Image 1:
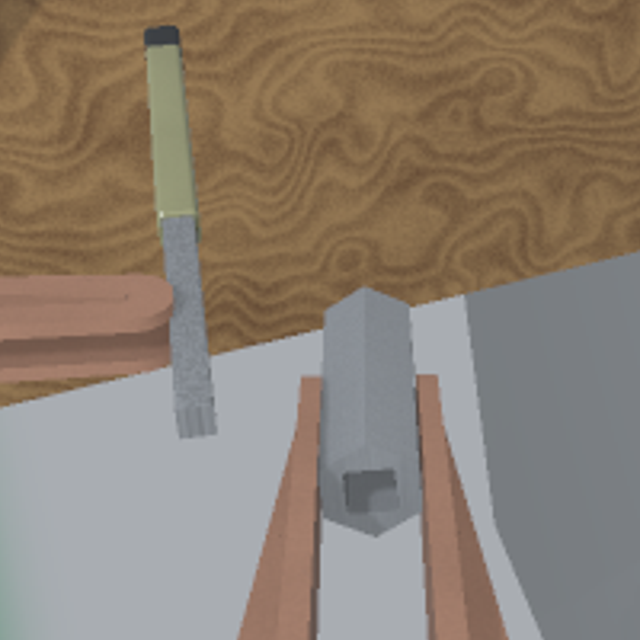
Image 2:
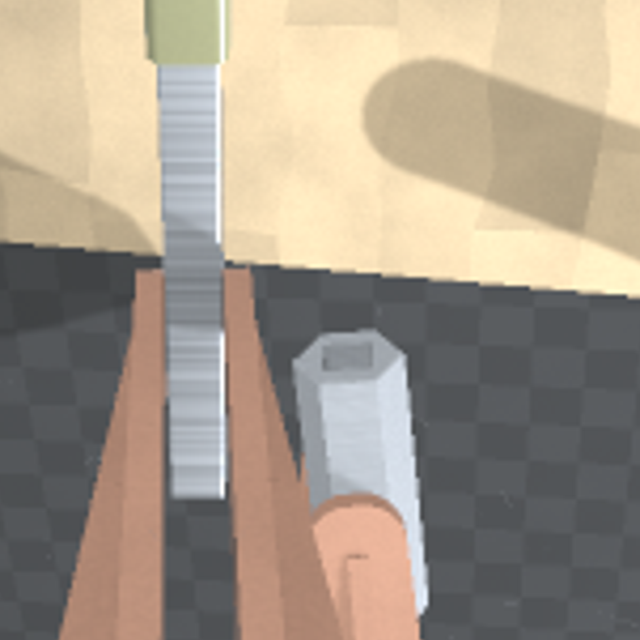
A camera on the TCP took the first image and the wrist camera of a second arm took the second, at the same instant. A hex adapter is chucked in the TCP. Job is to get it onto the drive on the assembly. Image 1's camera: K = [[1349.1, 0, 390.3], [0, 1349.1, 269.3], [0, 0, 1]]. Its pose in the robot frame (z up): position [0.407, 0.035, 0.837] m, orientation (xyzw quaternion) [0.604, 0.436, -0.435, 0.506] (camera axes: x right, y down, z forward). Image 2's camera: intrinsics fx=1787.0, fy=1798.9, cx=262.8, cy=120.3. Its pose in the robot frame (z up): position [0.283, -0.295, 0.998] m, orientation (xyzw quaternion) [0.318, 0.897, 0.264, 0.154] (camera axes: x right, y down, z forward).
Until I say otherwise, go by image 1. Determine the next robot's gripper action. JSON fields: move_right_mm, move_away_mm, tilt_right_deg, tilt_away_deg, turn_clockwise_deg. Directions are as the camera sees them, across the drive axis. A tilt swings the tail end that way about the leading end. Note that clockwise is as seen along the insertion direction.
{"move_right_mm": -29.8, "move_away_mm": 17.2, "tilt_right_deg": 8, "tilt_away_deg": 7, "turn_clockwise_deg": 3}
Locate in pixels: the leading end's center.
(368, 327)
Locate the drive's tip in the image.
(196, 422)
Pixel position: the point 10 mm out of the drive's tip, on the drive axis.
(199, 463)
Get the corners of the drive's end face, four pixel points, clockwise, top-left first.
(174, 410), (213, 405), (217, 434), (179, 439)
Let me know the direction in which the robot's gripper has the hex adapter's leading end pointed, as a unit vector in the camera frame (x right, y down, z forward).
[-0.02, -0.47, 0.88]
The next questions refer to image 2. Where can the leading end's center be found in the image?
(348, 356)
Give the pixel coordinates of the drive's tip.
(199, 478)
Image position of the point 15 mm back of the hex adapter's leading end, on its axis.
(358, 450)
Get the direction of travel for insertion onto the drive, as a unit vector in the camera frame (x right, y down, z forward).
[0.00, -0.85, -0.53]
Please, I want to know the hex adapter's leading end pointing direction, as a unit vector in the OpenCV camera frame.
[-0.12, -0.91, -0.40]
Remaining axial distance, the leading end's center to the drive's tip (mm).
5.0 mm
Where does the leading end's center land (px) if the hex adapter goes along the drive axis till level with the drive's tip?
(349, 327)
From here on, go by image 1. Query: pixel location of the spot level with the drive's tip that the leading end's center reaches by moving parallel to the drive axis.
(363, 308)
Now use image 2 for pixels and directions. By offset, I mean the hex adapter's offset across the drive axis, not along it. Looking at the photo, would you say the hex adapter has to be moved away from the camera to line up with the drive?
No
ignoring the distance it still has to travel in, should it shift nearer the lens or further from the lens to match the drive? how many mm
nearer the lens, 28.9 mm
